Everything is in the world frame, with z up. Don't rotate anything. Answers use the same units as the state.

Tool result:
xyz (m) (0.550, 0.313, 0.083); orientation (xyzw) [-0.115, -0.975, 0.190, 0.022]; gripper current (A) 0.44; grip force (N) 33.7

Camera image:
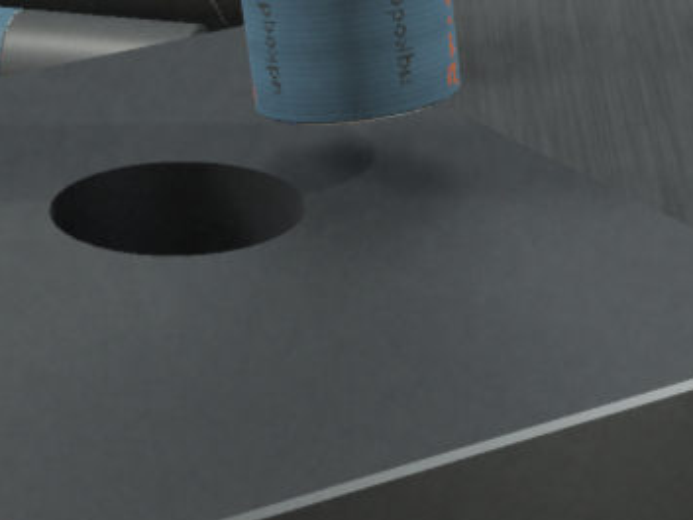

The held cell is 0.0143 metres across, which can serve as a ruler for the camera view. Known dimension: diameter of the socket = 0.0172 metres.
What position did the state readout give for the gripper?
(0.550, 0.313, 0.083)
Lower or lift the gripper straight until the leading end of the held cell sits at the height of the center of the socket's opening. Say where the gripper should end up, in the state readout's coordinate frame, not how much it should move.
(0.550, 0.313, 0.079)
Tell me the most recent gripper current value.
0.44 A
